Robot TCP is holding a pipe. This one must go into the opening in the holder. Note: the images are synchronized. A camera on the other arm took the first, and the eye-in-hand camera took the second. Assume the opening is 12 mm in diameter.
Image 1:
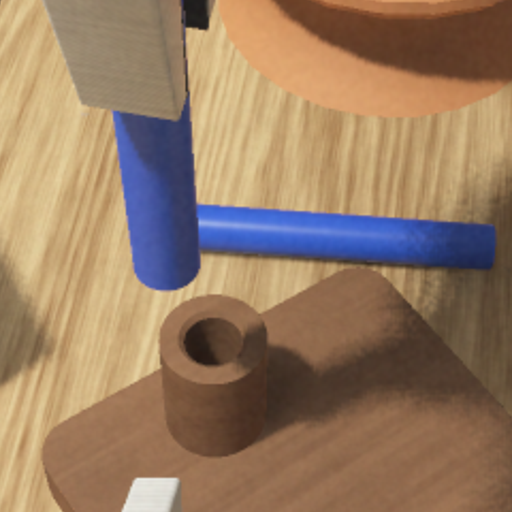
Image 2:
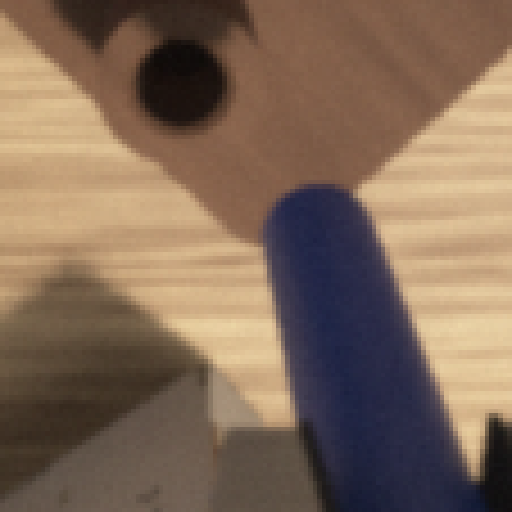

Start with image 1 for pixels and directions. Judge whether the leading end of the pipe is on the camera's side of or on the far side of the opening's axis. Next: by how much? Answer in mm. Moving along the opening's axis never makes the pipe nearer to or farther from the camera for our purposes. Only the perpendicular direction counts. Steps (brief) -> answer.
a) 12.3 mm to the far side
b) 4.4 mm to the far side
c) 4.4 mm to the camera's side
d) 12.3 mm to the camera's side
Image 1: tip at [167, 264], opening at [213, 338]
Image 2: tip at [317, 236], opening at [180, 85]
Let g be the gap along the axis, d the offset away from image 1's camera, and s the offset to the right in image 1
s ≈ -7.7 mm
In image 1 it looks 13.1 mm out along the axis: 0.57 g + 0.82 d + 0.02 s = 13.1
In image 2 it looks 13.9 mm across the axis (right is positive): -0.97 d - 0.25 s = 13.9
Solving: g = 41.0 mm, d = -12.3 mm
Answer: d
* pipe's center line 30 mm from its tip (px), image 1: [155, 147]
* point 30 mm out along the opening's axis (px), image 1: [210, 246]
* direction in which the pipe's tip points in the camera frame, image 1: [-0.05, 0.56, 0.83]
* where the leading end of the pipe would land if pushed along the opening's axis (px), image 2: [287, 118]
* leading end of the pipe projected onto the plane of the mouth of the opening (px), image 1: [177, 392]
